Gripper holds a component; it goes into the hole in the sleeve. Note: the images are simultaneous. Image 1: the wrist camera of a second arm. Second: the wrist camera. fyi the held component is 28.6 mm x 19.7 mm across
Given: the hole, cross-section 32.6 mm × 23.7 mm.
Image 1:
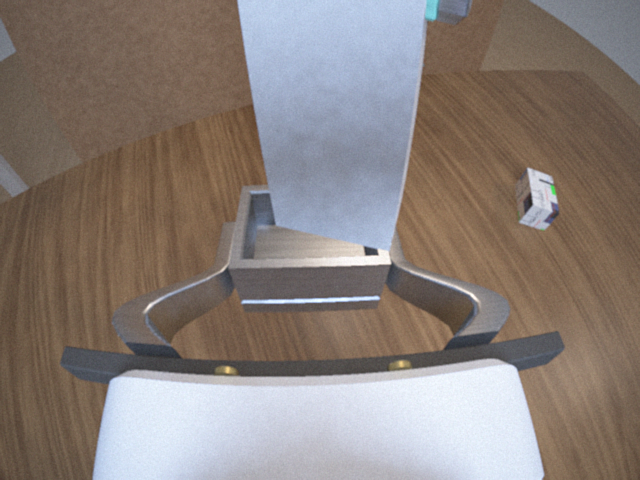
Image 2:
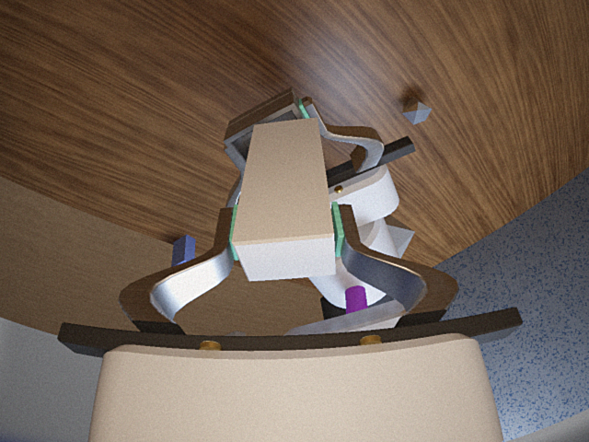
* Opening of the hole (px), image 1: (308, 220)
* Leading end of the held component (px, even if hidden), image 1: (341, 212)
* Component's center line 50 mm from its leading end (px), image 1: (342, 11)
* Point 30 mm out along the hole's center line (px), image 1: (306, 118)
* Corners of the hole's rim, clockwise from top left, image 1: (251, 192), (364, 189), (376, 254), (241, 258)
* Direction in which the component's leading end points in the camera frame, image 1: [0.04, 0.64, 0.77]
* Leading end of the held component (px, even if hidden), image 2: (288, 138)
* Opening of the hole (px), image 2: (273, 146)
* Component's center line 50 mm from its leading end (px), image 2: (287, 212)
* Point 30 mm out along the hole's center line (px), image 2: (272, 183)
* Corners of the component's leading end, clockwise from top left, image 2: (256, 125), (315, 118), (318, 151), (263, 157)
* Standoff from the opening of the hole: 1.8 mm
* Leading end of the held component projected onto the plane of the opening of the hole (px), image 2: (288, 136)
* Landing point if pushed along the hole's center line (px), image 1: (341, 217)
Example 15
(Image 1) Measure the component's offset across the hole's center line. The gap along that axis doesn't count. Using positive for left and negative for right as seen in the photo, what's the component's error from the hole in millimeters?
-8.7 mm
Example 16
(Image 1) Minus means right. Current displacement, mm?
-8.7 mm
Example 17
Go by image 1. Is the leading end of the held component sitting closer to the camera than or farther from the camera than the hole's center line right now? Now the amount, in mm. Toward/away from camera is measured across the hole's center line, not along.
Farther, 1.5 mm
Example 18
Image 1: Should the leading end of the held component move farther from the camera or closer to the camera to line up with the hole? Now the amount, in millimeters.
Closer, 1.5 mm
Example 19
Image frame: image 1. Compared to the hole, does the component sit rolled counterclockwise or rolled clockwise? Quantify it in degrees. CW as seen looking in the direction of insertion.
Clockwise, 21.0°
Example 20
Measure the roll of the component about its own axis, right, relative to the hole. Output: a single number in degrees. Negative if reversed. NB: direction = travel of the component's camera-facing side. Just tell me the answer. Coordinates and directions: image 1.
-21.0
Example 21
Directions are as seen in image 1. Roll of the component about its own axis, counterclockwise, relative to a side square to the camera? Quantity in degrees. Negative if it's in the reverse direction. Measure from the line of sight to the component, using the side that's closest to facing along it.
-15.4
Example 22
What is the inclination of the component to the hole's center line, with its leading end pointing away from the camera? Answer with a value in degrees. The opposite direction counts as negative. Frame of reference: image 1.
0.2
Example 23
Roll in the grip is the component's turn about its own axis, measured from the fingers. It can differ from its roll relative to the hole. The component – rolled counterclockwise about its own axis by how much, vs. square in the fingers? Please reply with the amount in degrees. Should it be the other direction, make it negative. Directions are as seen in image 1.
7.1
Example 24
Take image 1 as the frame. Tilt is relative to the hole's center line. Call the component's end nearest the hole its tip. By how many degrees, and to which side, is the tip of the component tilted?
2.6° to the right
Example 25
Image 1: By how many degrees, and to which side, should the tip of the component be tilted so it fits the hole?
2.6° to the left
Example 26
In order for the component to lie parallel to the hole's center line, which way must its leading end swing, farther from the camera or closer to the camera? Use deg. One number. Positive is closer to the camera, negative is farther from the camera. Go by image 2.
-1.3
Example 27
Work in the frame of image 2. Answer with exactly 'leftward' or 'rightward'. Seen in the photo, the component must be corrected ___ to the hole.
leftward
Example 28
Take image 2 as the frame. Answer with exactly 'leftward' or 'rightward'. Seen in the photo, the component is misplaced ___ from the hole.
rightward
